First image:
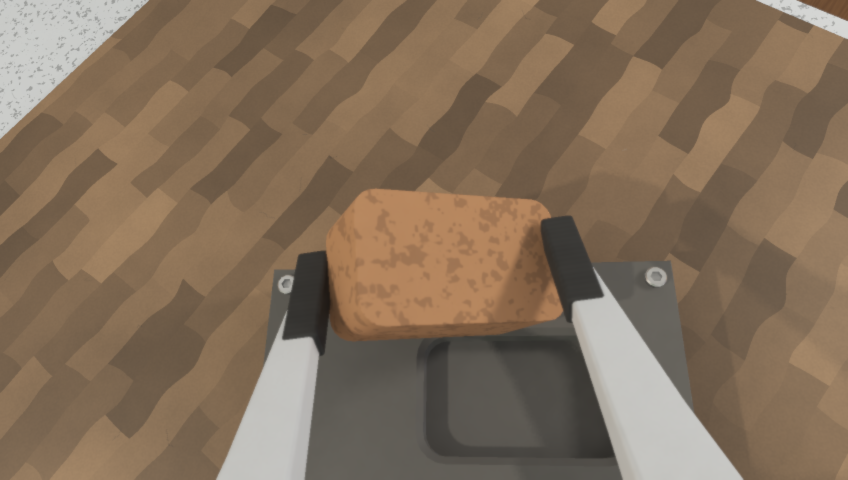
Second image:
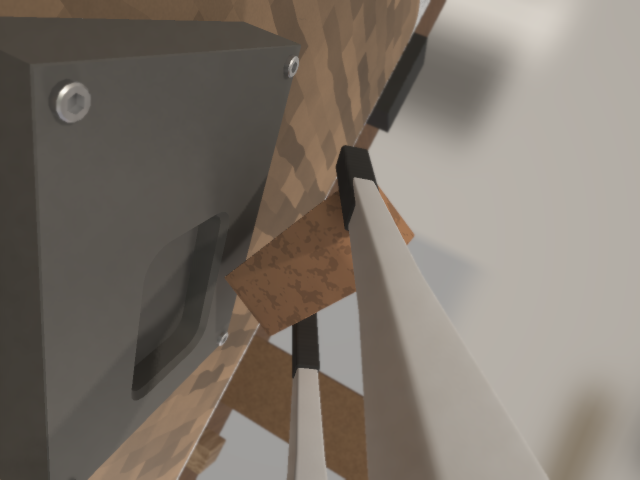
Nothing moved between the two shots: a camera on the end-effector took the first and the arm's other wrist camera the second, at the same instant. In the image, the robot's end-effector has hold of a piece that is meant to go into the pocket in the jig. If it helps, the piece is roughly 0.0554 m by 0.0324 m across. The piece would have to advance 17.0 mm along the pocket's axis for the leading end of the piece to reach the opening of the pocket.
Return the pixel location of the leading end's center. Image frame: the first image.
(424, 280)
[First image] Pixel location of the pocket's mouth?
(522, 393)
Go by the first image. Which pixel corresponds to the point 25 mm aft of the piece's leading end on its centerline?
(465, 256)
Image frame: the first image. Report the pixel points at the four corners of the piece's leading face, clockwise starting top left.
(324, 221), (501, 228), (515, 333), (330, 342)
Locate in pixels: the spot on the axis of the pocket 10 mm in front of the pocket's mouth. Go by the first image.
(524, 389)
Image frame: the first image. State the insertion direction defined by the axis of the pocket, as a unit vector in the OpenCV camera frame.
[0.11, 0.36, 0.93]
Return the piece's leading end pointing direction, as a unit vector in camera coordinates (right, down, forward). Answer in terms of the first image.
[-0.40, 0.29, 0.87]
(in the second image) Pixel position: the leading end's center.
(292, 226)
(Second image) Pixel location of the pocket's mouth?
(181, 307)
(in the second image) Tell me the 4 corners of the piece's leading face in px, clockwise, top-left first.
(218, 281), (320, 202), (372, 165), (273, 241)
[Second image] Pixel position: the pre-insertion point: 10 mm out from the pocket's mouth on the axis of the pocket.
(208, 323)
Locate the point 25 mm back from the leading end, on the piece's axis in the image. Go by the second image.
(338, 287)
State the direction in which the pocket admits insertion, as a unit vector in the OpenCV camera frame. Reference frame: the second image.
[-0.87, -0.44, 0.21]
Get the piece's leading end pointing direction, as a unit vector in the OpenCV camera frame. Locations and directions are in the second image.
[-0.60, -0.80, -0.04]
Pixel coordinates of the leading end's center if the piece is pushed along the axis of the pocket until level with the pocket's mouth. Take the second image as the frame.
(248, 203)
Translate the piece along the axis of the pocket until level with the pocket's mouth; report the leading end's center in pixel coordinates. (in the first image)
(430, 296)
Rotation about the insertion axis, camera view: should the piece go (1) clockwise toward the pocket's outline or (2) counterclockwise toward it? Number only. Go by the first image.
1
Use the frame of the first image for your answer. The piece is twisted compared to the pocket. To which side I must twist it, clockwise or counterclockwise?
Clockwise
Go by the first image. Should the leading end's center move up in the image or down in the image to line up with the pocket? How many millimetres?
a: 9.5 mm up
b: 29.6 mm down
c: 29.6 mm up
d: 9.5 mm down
b
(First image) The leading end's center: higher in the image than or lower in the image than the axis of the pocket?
higher
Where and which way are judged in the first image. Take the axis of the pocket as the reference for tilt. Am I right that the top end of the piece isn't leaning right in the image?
No
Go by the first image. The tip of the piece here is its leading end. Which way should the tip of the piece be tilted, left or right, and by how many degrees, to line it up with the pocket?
Right, 30 degrees
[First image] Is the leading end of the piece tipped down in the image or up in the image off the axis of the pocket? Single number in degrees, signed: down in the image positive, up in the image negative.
-3
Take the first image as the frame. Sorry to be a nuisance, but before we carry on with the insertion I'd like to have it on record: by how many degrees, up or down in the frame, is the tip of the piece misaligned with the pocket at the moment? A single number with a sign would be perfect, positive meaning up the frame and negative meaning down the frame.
+3°
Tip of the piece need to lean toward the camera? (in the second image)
No
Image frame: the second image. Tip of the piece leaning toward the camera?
Yes
